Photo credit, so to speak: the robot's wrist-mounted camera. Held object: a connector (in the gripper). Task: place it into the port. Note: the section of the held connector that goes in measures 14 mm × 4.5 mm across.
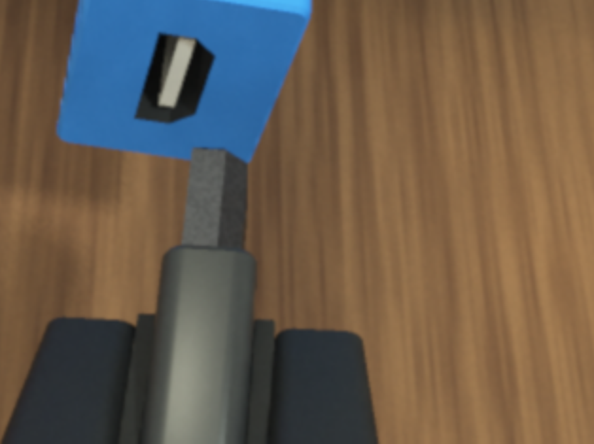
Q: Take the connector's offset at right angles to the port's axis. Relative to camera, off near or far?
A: Far
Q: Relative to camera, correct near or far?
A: Near
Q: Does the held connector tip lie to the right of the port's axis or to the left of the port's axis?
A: Right
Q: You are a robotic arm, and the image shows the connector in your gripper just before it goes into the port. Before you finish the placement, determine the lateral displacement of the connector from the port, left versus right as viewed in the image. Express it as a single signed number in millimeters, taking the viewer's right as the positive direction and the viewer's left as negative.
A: +5 mm
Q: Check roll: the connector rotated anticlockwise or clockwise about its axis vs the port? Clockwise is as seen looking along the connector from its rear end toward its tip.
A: Anticlockwise
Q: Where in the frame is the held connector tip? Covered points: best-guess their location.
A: [220, 188]
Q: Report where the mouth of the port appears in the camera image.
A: [175, 81]
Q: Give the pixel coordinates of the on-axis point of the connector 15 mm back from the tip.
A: [204, 369]
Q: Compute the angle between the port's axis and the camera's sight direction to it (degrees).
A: 60°
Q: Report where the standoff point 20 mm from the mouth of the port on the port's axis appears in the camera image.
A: [148, 309]
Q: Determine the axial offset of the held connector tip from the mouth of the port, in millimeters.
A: 9 mm
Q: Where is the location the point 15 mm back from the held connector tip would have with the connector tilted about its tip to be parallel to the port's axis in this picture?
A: [204, 369]
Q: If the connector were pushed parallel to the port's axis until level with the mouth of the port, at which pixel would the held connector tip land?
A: [229, 96]
